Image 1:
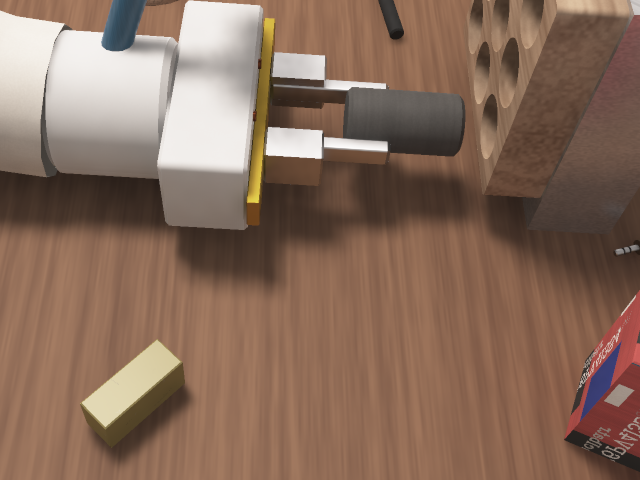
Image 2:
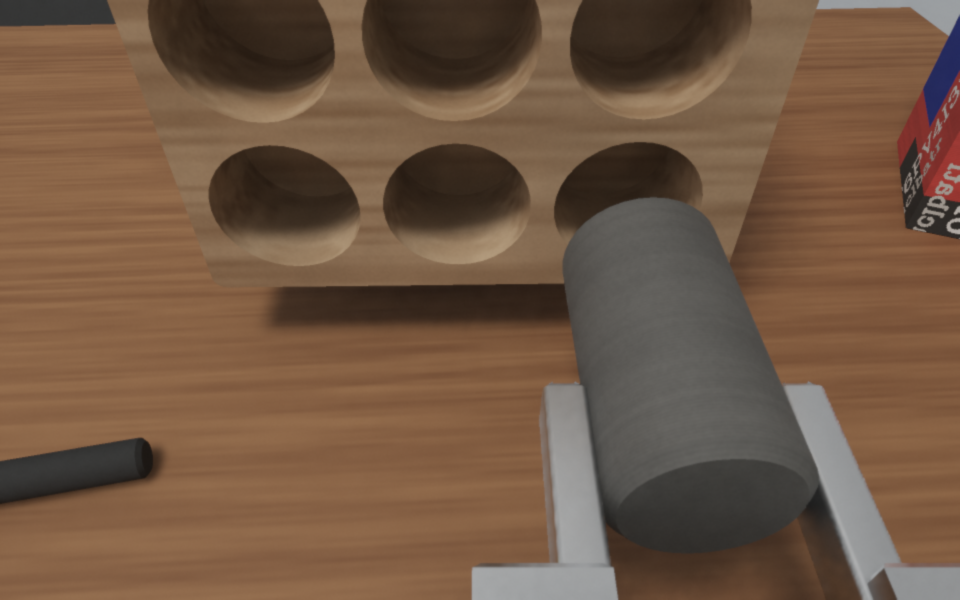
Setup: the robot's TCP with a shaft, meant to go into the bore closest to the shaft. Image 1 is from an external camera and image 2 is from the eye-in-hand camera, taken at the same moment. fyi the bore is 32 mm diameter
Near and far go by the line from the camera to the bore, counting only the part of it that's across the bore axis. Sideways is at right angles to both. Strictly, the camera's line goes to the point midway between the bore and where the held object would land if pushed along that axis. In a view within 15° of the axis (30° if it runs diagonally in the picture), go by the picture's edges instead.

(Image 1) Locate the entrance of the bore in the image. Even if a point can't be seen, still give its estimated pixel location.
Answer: [488, 126]

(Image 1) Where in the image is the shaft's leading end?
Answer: [459, 125]

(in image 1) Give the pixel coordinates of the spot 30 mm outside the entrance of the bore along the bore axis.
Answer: [428, 122]

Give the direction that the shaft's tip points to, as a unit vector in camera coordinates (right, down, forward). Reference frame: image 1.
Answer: [1.00, 0.06, 0.06]

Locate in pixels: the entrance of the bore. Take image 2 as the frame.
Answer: [627, 206]

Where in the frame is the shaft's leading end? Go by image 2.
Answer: [637, 254]

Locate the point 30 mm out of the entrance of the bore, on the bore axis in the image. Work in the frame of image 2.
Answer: [655, 303]

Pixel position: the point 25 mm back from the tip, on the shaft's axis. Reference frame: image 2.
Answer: [663, 346]

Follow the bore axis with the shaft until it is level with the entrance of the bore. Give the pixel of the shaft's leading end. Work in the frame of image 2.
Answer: [624, 210]

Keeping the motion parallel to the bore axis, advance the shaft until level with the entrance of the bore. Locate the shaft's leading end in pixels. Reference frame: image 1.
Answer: [488, 127]

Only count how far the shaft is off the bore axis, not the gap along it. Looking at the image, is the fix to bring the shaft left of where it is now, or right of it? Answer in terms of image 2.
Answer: The fix is to bring it right.

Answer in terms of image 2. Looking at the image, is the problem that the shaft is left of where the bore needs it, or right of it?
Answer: It's left of it.

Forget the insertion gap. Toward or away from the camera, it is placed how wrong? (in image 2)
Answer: Too far away from the camera

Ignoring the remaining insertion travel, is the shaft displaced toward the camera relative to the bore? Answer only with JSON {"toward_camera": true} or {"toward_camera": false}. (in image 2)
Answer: {"toward_camera": false}
